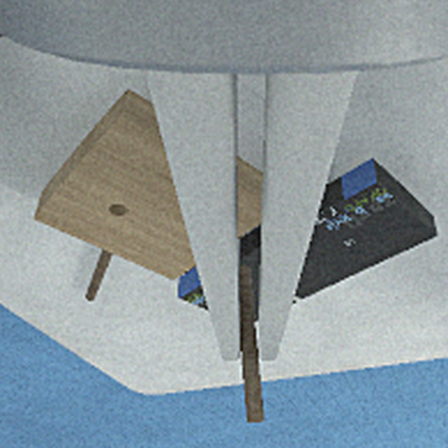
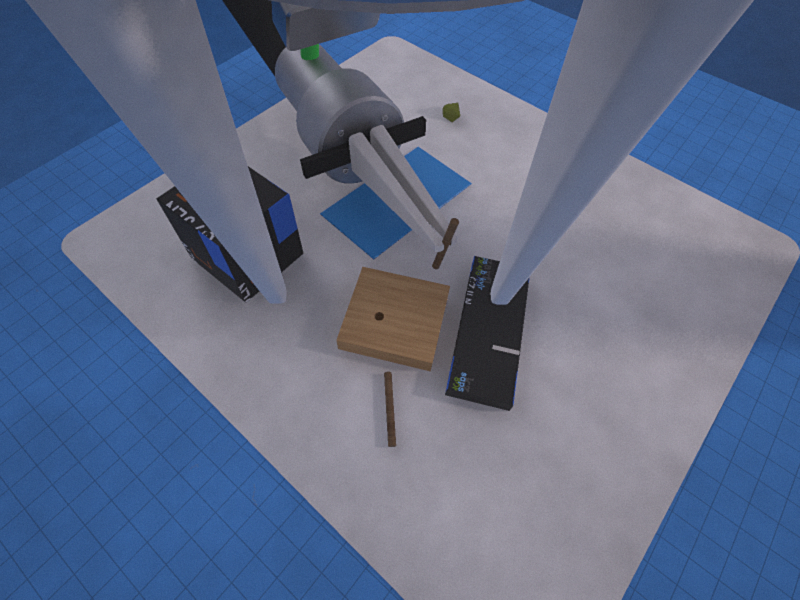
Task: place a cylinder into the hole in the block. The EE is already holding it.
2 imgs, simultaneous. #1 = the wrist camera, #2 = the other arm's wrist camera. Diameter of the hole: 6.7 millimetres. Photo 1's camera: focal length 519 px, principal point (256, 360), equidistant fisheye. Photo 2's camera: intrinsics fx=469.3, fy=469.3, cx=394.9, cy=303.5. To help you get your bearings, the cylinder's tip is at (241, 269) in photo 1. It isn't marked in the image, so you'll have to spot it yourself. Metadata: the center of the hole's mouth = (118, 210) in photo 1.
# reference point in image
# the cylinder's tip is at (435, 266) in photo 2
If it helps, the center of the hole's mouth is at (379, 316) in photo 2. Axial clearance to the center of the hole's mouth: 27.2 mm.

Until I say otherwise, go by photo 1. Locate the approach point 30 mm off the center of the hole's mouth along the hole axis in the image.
(105, 282)
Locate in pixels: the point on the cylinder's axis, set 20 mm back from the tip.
(247, 329)
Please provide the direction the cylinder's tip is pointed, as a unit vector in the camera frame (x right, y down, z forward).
[-0.09, -0.95, 0.29]
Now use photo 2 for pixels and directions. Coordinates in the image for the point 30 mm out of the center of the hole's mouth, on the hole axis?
(378, 292)
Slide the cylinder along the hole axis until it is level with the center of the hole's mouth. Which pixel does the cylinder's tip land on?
(432, 288)
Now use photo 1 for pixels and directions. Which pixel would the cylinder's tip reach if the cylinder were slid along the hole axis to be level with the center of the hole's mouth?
(242, 203)
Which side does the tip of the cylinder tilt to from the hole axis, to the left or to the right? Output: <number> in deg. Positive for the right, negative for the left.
-6.2
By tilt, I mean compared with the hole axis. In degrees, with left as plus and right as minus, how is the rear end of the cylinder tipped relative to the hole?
-6.2°
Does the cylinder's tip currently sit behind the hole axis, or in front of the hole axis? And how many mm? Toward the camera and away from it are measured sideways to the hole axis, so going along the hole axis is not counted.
In front, 10 mm
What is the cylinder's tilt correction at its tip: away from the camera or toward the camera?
The tip needs 5.4° away from the camera.
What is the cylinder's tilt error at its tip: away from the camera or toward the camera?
The tip is off by 5.4° toward the camera.
